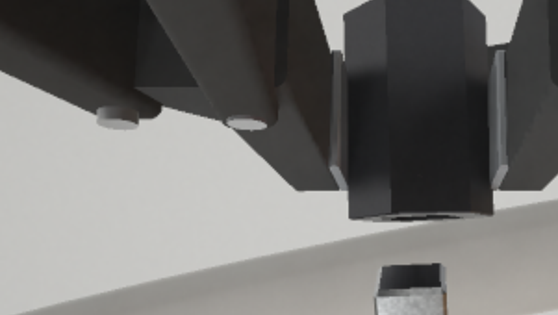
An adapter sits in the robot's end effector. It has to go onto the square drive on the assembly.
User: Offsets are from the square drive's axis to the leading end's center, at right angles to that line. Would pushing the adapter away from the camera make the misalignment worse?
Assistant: Yes
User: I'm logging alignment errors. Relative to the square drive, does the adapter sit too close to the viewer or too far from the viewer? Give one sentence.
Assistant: It sits too far from the viewer.
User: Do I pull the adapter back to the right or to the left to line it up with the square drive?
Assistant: left
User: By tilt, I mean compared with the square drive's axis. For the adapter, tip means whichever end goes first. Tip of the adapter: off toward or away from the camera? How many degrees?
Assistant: Toward, 23°
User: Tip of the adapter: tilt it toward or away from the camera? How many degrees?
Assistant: Away, 23°
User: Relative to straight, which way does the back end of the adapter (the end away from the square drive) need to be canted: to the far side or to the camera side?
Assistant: Camera side
